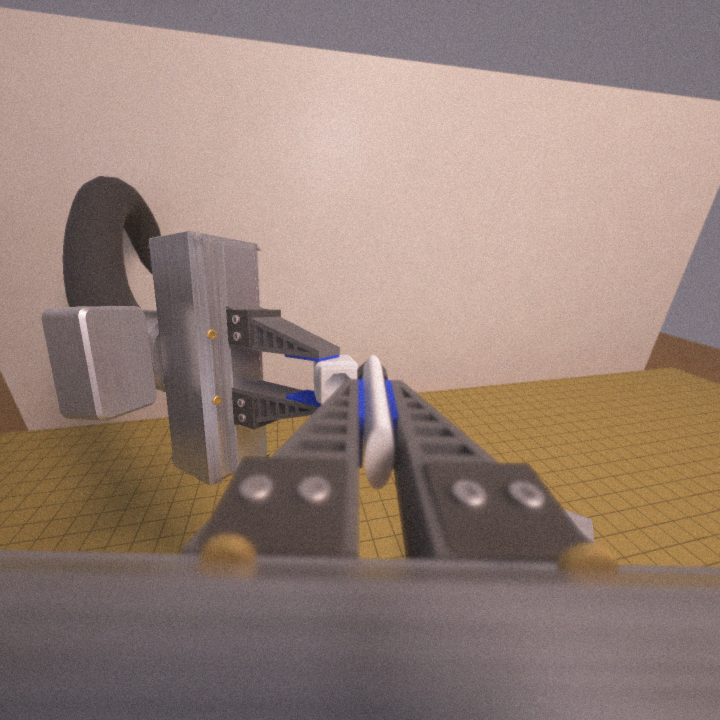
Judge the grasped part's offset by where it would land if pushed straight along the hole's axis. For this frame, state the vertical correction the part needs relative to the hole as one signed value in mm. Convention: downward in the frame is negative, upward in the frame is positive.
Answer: -9.9 mm
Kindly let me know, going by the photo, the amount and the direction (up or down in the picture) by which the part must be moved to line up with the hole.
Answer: Down, 9.9 mm
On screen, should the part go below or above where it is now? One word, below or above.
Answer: below
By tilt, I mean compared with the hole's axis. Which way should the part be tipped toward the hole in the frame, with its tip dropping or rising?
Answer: dropping
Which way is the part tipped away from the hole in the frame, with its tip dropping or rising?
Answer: rising
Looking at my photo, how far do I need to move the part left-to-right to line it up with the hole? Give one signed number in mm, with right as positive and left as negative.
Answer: -8.0 mm
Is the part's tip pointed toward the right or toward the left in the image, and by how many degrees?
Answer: Toward the right, 11°
